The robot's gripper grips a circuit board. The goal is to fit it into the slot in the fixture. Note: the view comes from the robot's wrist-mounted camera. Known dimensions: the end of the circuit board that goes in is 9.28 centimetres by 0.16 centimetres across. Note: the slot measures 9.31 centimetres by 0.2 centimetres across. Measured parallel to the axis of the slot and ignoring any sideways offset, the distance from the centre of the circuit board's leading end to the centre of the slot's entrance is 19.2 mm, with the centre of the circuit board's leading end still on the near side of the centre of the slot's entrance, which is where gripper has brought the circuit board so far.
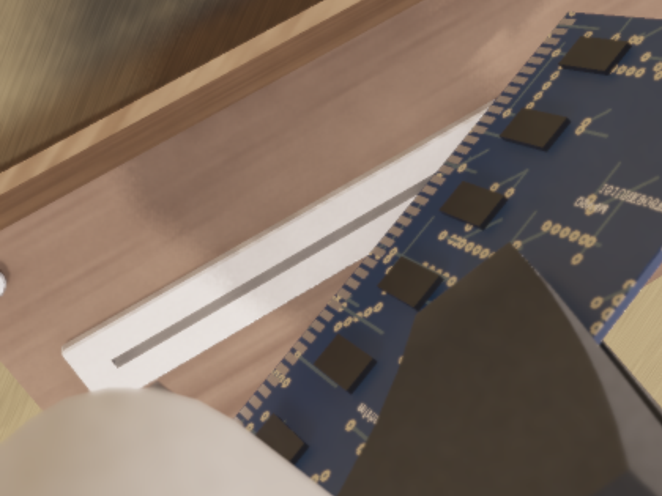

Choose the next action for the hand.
Swing the circuit board's back end 7 deg to the left and 9 deg toward the bottom of the picture, pivoting on its leading end. Roll it 17 deg clockwise, as seen from its back end. Shift the circuit board 3.6 mm to the right and 4.3 mm toward the bottom of the picture. Then push it straight in.
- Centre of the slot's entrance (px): (366, 218)
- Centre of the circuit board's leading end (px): (382, 243)
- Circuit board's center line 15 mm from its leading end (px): (429, 267)
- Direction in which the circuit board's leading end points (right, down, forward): [-0.52, -0.26, 0.81]
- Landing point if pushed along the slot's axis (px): (343, 198)
